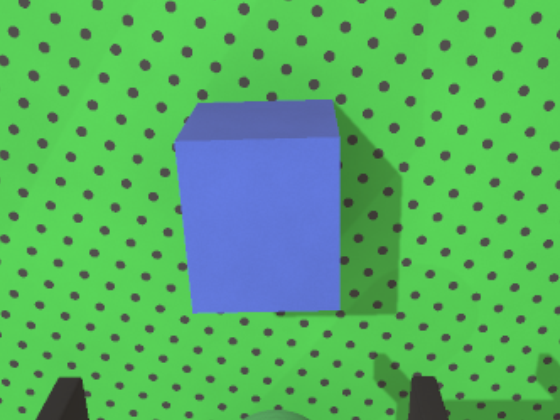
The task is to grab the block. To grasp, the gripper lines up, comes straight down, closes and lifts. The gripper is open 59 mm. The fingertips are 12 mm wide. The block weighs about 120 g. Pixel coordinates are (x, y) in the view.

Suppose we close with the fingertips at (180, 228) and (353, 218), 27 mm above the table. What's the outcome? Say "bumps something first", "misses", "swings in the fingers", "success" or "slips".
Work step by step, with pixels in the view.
Way in: clear.
The fingers overlap it by 20 mm from their tips.
Width at the pads: 47 mm
Once gripped, the pads press on it head-on.
Weight: about 120 g
Center of mass: (265, 201), 7 mm horizontally from the middle of where it's gripped
The pads can hold that.
Answer: success
